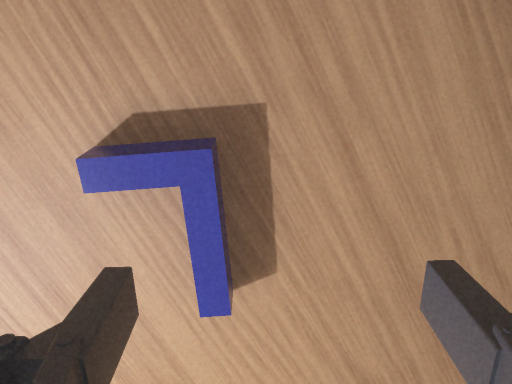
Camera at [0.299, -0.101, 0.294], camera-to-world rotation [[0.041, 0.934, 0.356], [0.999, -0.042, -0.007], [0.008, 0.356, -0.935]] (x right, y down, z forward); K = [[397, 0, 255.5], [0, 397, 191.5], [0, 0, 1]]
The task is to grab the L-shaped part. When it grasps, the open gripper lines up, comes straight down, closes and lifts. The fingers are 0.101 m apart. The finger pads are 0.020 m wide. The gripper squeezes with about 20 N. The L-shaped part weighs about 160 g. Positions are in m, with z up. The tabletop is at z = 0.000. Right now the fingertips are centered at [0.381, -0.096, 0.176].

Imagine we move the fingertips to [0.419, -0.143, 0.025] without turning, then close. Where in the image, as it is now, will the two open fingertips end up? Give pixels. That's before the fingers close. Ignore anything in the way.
[135, 217] and [272, 214]

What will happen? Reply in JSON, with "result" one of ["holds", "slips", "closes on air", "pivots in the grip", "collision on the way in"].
{"result": "holds"}
